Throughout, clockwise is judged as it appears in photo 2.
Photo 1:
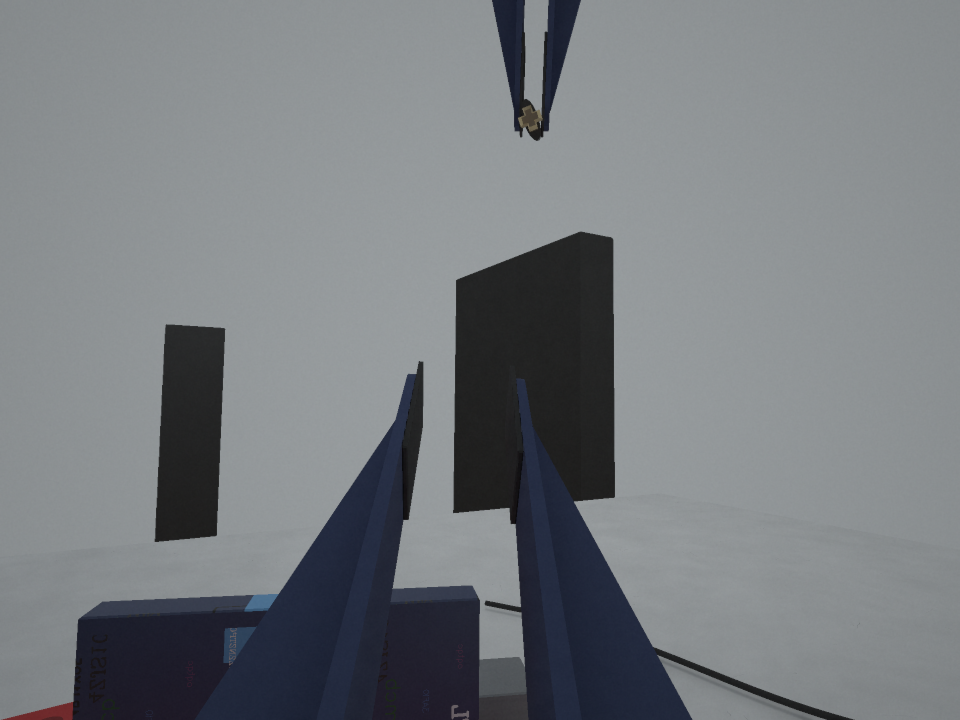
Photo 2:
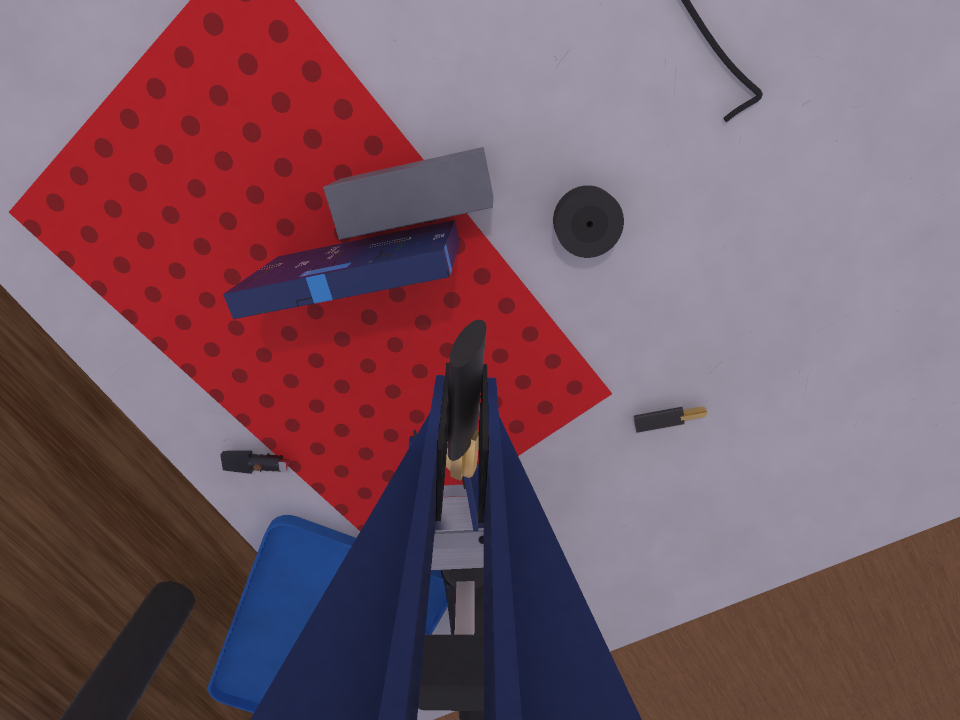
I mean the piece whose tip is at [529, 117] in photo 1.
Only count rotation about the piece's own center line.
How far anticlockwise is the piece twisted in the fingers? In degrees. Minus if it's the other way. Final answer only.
-21

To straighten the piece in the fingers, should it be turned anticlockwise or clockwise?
Anticlockwise
